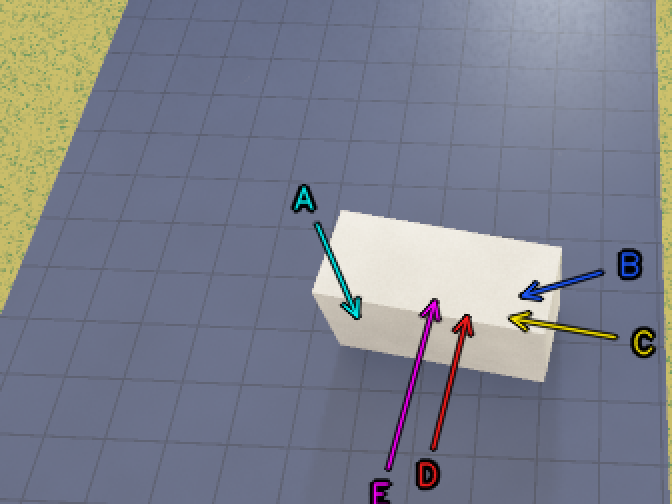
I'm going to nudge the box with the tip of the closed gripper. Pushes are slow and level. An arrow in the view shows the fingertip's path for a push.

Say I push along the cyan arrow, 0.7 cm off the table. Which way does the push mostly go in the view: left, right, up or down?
down

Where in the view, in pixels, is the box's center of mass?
(445, 298)

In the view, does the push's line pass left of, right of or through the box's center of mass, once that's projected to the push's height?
Left of it

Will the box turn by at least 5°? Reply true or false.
true
